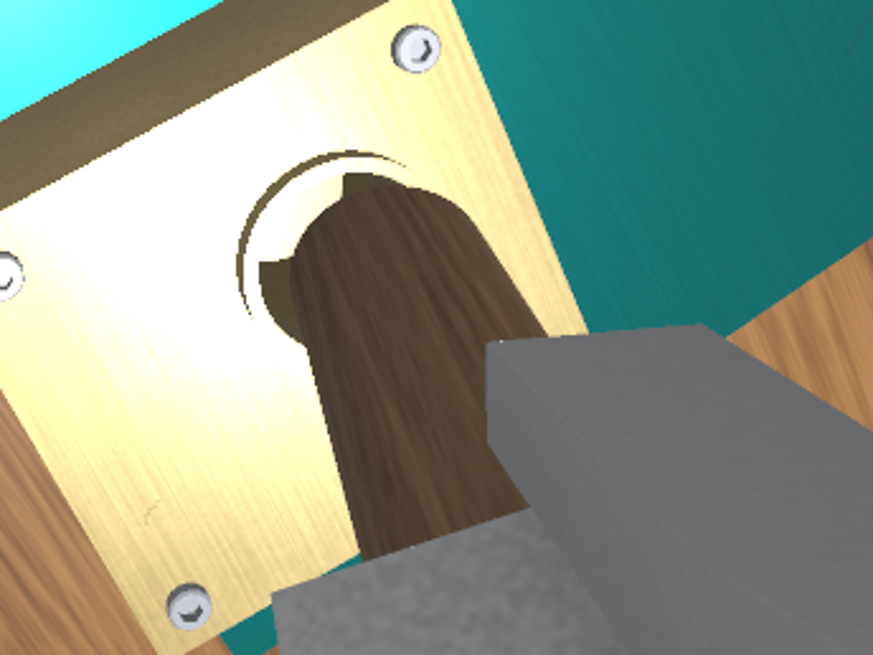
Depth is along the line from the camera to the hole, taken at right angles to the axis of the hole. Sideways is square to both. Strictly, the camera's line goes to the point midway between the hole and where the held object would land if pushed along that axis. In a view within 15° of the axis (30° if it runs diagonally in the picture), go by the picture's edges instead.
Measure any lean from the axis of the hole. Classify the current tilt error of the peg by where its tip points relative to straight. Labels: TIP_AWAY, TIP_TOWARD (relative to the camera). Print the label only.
TIP_AWAY
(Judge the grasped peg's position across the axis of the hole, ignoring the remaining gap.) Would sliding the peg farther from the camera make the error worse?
Yes
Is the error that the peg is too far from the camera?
Yes
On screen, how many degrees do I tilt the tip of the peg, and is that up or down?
14°, down
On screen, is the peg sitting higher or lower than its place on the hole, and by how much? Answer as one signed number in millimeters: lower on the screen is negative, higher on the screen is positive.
+2 mm
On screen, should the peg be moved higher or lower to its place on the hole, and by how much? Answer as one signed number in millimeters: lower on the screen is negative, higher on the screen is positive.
-2 mm
